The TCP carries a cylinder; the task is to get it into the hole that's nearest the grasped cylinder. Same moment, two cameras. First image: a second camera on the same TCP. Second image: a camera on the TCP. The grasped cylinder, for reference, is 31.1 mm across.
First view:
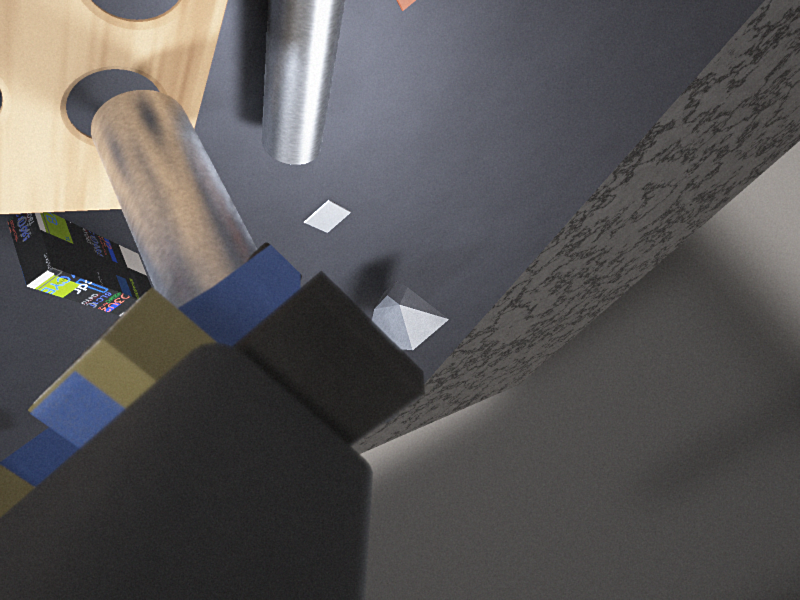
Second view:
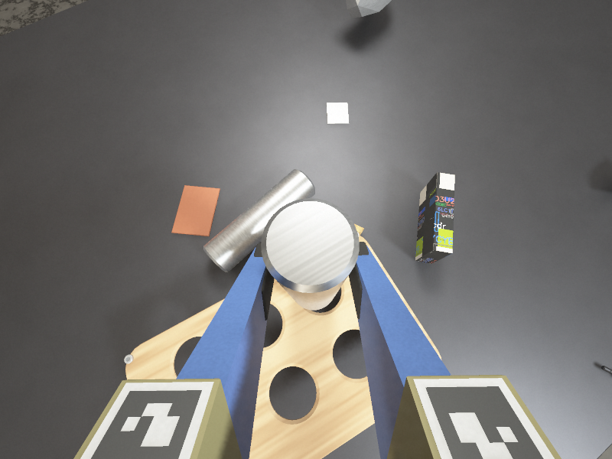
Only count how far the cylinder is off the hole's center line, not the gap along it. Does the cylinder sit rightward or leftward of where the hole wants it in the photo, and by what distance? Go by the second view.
Leftward, 5.1 mm

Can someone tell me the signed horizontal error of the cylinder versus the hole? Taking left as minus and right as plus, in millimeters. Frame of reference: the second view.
-5.1 mm

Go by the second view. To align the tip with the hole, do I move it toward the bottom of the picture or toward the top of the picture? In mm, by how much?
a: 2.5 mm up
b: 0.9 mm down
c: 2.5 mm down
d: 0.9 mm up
b

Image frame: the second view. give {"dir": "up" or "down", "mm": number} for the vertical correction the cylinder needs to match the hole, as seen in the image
{"dir": "down", "mm": 0.9}

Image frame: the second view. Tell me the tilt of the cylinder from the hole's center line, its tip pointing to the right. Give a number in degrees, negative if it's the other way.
1

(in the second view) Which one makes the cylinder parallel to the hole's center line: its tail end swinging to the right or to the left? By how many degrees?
1 degree right
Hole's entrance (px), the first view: (117, 110)
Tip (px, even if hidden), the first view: (139, 124)
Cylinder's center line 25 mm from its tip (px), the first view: (163, 176)
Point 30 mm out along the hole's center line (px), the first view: (144, 170)
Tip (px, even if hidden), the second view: (313, 286)
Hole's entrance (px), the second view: (320, 290)
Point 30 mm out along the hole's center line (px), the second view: (321, 284)
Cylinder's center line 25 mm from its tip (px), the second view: (312, 281)
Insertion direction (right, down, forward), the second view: [0.01, 0.32, 0.95]
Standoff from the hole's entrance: 12.1 mm
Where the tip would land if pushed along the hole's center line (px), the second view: (313, 289)
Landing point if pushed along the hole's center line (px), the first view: (129, 101)
